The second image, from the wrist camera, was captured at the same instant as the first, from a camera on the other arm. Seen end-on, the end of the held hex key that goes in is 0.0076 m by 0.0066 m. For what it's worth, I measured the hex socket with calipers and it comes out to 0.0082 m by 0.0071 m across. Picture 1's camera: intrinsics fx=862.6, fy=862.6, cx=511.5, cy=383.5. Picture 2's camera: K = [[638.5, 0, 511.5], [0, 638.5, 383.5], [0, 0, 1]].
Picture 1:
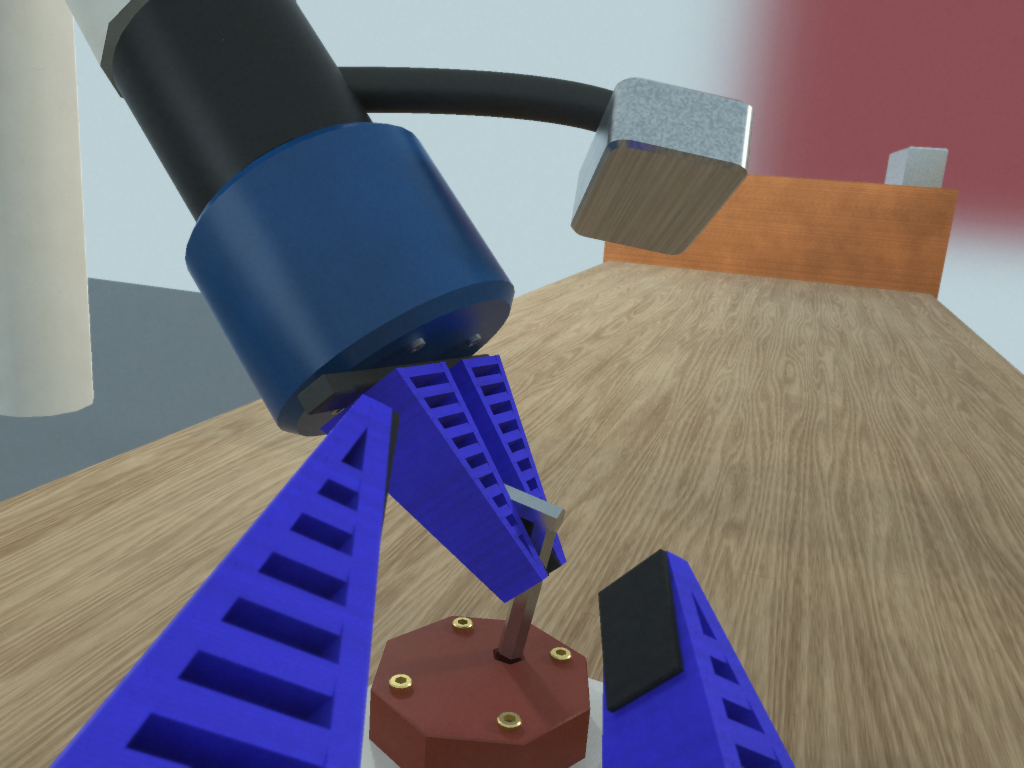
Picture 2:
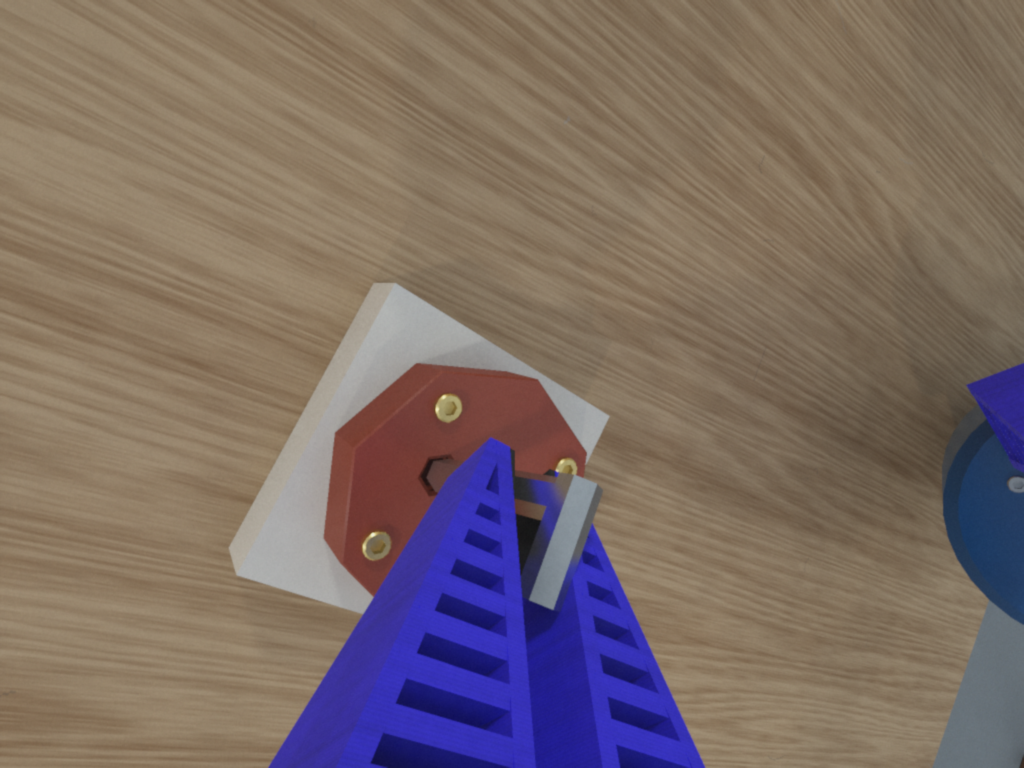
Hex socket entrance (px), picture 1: (508, 654)
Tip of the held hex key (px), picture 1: (509, 652)
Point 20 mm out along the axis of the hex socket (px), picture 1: (513, 591)
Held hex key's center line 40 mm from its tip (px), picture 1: (542, 531)
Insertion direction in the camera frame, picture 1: [-0.07, 0.97, 0.25]
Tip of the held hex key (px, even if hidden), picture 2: (441, 474)
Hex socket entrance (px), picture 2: (439, 475)
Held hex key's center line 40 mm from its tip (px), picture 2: (554, 499)
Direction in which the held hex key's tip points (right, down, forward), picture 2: [-0.55, 0.02, 0.83]
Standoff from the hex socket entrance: 0.7 mm
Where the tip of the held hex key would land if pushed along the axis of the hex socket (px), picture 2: (440, 474)
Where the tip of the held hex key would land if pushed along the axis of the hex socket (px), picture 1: (509, 654)

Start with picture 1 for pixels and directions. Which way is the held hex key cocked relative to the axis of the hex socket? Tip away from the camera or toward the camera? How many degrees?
Away, 4°

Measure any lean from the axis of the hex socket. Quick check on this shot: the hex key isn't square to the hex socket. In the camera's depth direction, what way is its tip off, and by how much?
Away from the camera, 4°

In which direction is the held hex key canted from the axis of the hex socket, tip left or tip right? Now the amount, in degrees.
Left, 9°

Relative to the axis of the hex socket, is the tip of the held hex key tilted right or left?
Left

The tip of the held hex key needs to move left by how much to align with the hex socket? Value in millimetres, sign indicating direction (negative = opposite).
0.2

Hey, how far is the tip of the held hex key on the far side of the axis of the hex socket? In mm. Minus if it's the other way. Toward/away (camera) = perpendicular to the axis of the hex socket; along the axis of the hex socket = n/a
0.0
